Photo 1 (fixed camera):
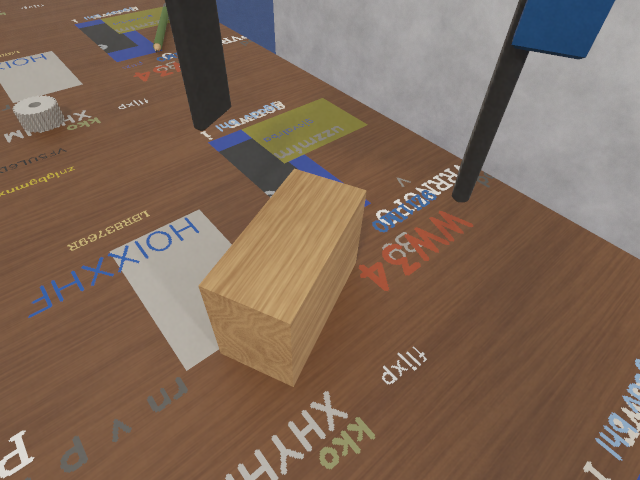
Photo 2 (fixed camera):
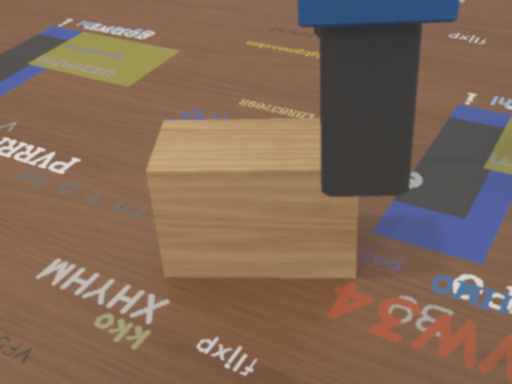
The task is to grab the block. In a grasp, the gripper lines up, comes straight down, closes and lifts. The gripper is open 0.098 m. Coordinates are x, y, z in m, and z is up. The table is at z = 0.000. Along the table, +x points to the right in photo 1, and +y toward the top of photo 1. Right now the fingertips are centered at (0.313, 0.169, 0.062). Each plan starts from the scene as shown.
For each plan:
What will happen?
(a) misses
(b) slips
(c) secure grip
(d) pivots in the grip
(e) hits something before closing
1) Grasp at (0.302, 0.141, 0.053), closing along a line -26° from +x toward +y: a
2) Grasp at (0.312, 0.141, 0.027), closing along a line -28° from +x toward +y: c
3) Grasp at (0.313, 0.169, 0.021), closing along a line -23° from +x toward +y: c
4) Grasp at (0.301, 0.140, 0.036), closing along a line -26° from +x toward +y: c
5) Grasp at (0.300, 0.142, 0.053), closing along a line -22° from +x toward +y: a
